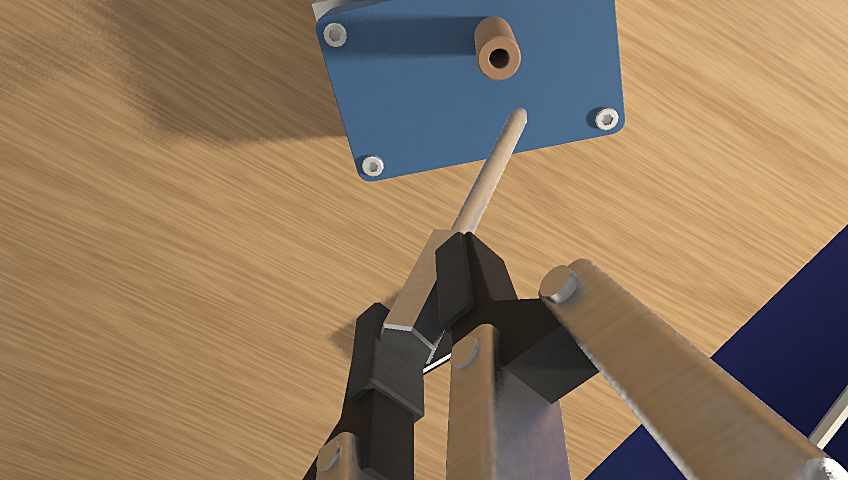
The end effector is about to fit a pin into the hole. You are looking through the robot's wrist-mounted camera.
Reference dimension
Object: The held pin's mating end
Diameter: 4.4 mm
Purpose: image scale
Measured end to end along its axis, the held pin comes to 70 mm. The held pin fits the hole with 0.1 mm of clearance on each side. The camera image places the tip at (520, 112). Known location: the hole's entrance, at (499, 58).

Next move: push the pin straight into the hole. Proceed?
Not yet. Tilt the pin's back end 19 deg right and 18 deg up in the image, pivoting on its tip. Shift the pin 5.2 mm left and 10.8 mm up in the image. Then slide it straight in.
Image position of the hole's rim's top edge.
(499, 48)
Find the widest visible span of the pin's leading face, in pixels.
12
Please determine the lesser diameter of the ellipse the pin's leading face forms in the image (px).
10
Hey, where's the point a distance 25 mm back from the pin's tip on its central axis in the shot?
(488, 178)
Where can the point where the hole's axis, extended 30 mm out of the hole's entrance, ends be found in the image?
(507, 92)
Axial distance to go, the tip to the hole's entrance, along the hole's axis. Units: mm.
Can't tell exactly from nearly end-on: probably 0 to 16 mm. A look from the side would help.
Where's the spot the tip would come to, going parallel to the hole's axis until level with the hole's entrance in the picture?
(518, 103)
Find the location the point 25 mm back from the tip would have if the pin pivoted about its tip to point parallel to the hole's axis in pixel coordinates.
(531, 149)
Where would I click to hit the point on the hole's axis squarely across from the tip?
(500, 66)
